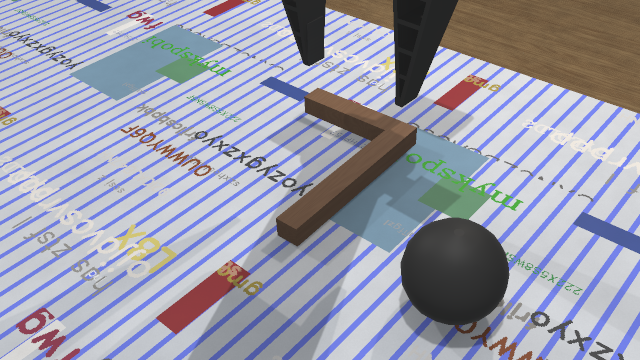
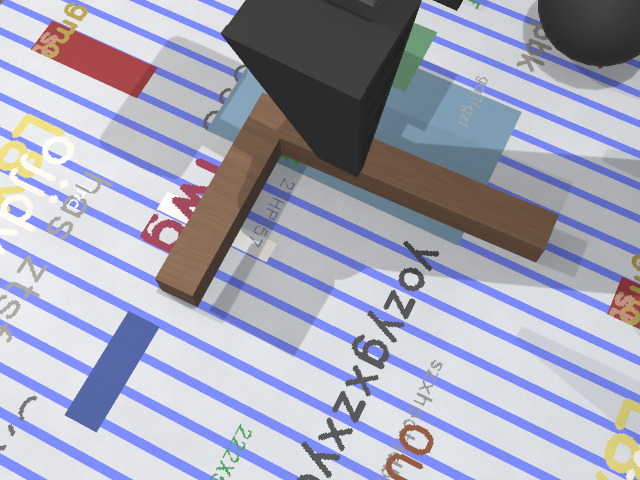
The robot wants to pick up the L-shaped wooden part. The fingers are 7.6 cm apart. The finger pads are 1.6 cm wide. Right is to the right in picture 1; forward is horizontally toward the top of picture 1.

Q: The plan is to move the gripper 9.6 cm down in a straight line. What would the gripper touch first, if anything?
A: The table
